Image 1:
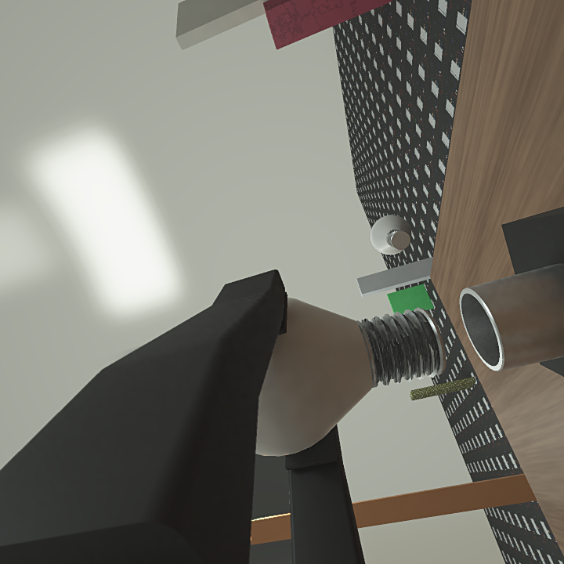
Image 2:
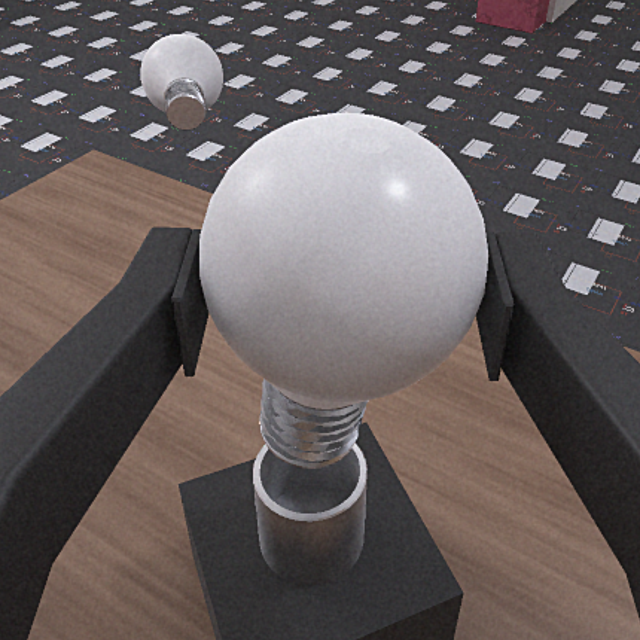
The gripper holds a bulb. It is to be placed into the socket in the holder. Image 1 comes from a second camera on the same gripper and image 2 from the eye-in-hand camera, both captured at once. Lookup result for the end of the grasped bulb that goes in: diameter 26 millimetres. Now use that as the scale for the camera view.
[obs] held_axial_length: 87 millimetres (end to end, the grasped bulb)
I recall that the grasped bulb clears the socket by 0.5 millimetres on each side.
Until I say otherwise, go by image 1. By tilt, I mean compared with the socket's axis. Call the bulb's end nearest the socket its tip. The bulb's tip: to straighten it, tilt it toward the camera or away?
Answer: Toward, by 9°.

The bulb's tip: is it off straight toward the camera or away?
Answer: Away, by 9°.

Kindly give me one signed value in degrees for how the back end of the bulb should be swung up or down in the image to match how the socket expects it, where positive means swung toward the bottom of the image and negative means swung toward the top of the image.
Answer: +3°

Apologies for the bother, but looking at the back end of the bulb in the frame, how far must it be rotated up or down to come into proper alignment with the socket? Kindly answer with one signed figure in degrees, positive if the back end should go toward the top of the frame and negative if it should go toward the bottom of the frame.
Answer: -3°
